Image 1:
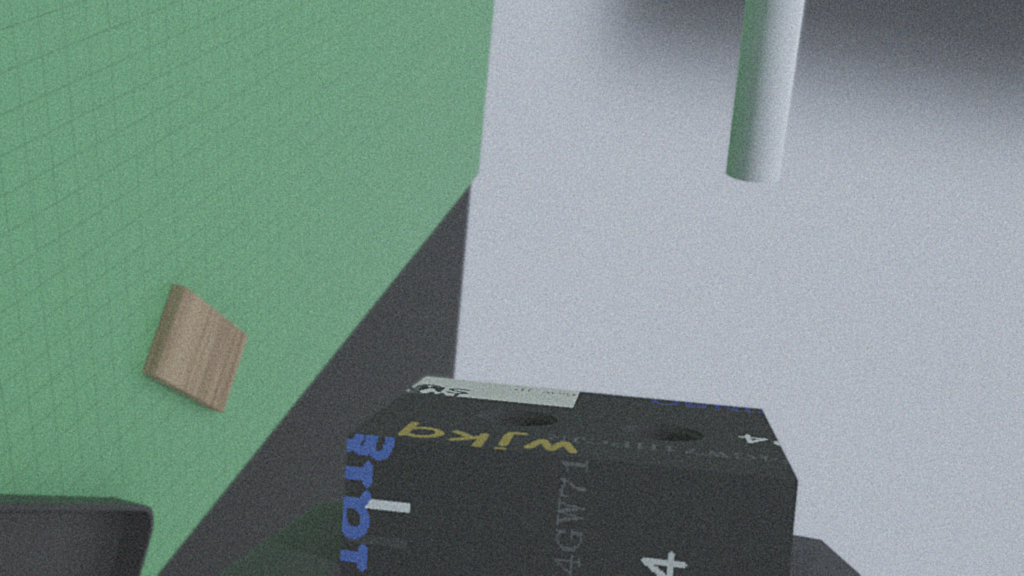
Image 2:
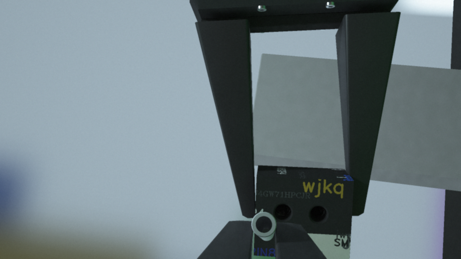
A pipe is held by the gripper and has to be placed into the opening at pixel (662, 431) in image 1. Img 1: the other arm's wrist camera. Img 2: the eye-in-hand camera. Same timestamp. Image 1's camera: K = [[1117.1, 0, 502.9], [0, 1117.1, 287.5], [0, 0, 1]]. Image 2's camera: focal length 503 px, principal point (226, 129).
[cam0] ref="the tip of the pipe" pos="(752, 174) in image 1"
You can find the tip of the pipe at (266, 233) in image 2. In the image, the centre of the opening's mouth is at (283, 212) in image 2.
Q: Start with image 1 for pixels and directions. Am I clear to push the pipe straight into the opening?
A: Not yet. Swing the pipe's rear end 18.4 deg farther from the camera, pivoting on its tip. Shift the pipe 7.6 mm left and 1.8 mm closer to the camera. Then push it straight in.
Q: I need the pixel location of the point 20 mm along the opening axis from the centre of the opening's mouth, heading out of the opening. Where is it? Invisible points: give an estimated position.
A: (677, 260)
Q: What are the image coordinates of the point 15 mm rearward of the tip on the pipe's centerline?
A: (769, 42)
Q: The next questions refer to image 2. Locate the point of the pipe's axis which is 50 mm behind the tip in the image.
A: (265, 229)
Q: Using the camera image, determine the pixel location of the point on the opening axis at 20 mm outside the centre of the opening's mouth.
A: (284, 224)
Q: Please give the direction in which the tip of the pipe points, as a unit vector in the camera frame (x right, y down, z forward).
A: [0.08, 0.22, 0.97]
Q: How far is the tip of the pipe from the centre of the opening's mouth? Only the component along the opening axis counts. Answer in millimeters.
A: 30.4 mm
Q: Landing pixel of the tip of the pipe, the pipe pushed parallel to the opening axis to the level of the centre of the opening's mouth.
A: (267, 214)
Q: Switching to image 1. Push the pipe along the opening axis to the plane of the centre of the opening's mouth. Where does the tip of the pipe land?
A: (728, 435)
